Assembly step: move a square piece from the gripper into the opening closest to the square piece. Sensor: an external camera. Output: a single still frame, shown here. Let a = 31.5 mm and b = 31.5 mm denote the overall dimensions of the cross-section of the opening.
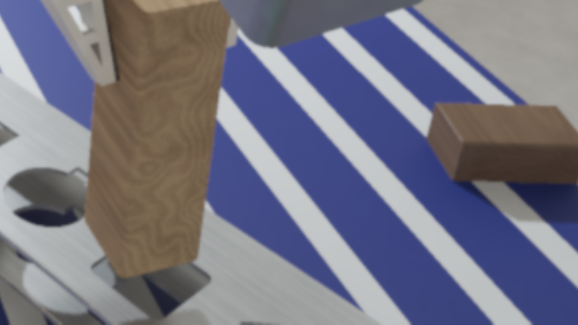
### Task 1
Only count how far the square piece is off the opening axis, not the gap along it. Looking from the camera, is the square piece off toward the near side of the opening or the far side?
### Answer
Near side

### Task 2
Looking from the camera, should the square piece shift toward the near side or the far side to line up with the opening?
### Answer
Far side

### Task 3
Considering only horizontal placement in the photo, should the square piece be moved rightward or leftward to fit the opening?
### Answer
It should be moved rightward.

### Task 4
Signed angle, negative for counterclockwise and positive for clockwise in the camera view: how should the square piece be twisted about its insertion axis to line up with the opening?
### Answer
-23°

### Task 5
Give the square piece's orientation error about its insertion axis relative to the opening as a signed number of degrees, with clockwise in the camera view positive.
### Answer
23°

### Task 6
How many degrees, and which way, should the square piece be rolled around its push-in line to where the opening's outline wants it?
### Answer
23° counterclockwise.
